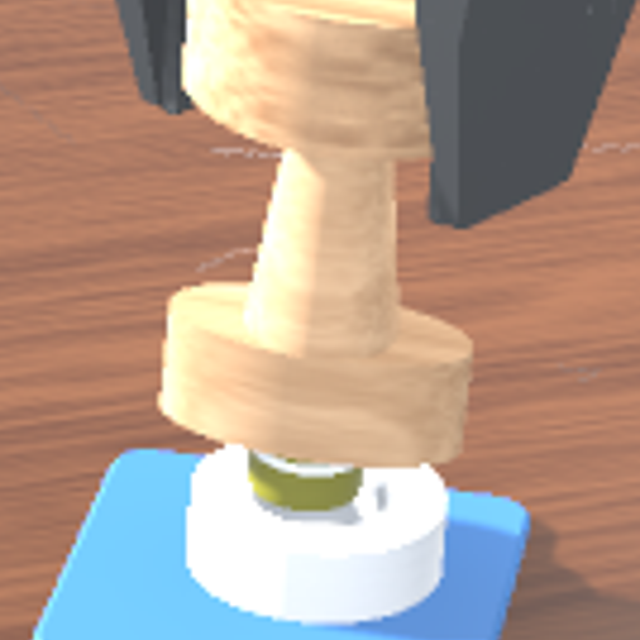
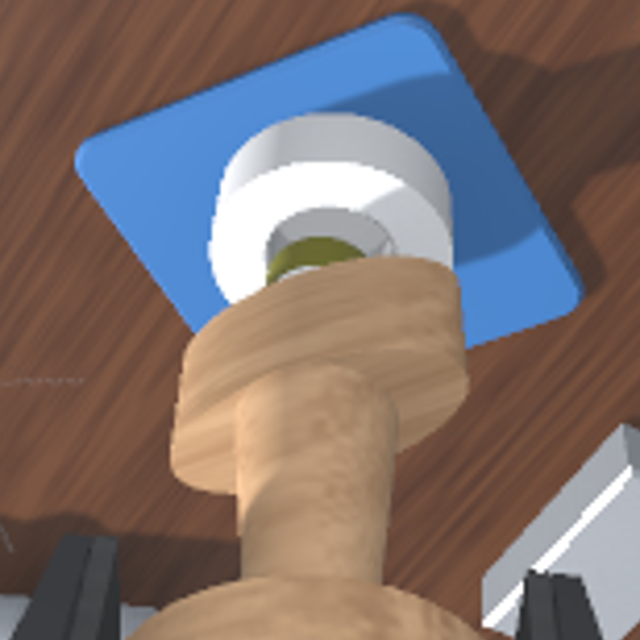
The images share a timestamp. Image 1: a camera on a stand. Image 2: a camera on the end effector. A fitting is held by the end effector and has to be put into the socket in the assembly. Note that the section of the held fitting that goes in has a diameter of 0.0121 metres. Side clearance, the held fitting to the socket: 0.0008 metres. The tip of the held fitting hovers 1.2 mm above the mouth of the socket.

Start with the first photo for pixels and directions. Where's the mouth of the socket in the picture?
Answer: [319, 492]

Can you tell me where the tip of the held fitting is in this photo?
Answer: [304, 484]

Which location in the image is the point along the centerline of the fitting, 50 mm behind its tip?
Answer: [350, 50]

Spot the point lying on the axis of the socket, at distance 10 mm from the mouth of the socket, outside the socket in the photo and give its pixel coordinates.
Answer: [325, 408]

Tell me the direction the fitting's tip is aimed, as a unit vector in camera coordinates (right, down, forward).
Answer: [-0.11, 0.88, 0.46]

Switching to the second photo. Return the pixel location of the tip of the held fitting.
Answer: [321, 276]

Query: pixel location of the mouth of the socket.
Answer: [331, 258]

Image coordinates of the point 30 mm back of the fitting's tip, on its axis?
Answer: [313, 528]

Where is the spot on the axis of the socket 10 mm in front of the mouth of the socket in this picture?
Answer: [325, 329]

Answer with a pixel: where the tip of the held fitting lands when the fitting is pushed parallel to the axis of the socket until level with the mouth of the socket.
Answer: [322, 268]

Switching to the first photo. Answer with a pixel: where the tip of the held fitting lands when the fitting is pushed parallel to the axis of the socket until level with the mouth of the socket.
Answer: [303, 494]

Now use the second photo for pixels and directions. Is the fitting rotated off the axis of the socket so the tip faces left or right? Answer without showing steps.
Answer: Left

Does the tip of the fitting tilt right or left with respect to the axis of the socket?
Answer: Left

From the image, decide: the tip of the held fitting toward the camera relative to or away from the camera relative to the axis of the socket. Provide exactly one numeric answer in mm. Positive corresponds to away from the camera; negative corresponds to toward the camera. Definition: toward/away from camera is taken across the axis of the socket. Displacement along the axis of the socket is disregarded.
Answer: +1.5

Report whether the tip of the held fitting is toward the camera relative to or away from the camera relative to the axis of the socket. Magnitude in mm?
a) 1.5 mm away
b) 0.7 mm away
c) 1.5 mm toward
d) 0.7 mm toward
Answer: a

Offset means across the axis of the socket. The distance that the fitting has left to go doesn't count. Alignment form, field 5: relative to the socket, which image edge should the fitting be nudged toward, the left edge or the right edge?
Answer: Right edge
